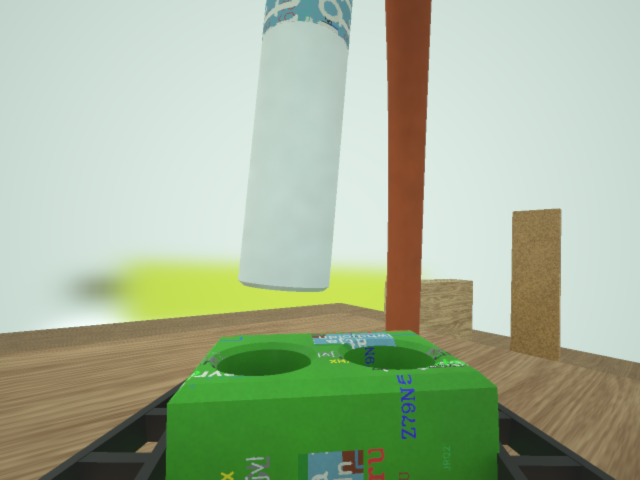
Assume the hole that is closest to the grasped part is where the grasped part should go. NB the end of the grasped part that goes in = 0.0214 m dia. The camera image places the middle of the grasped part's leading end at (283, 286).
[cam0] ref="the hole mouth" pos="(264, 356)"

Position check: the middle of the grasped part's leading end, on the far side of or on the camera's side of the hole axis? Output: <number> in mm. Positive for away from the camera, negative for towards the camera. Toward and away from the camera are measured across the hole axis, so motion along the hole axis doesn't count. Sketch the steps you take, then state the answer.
Tip at (283, 286), hole at (264, 356)
Gap along the axis ≈ 16.5 mm
Pushed straight in, it lands at (283, 357)
Its miss has a component of 1.9 px towards the camera
Scale that way ≈ 1.32 px/mm
Offset = 1.9 / 1.32 = 1.4 mm
So: -1.4
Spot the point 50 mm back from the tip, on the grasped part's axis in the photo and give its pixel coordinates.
(302, 84)
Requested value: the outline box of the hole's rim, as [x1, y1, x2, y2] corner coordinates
[216, 343, 310, 373]
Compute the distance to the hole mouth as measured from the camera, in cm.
8.2 cm
